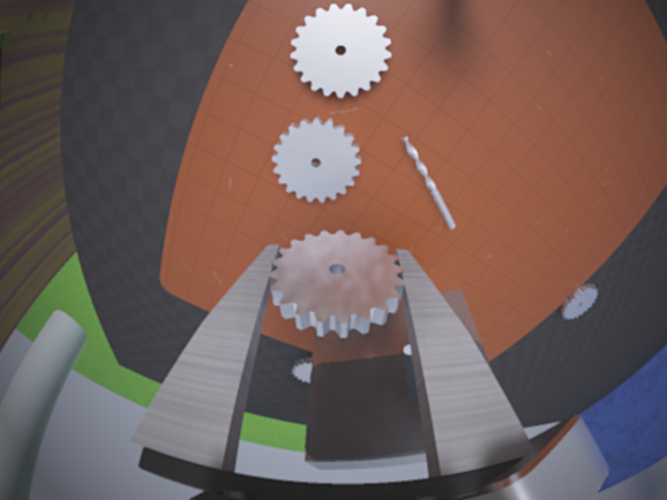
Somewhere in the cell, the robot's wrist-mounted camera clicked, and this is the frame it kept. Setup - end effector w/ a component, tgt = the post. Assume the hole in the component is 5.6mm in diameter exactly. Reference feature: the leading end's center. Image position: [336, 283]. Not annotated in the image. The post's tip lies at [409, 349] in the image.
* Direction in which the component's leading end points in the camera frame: [-0.06, 0.81, 0.58]
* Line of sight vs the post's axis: 32°
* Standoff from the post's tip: 45 mm
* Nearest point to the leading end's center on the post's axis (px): [403, 280]
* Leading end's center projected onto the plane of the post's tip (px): [358, 349]
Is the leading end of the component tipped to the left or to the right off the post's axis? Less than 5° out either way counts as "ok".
Left
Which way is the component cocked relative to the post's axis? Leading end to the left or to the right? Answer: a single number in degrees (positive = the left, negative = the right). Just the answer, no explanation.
14
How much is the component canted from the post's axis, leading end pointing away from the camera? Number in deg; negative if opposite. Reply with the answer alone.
2
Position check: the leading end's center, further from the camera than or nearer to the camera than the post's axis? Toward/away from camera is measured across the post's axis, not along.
Further
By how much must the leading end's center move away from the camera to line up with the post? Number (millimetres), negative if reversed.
-6
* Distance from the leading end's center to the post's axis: 24 mm
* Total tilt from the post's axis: 14°
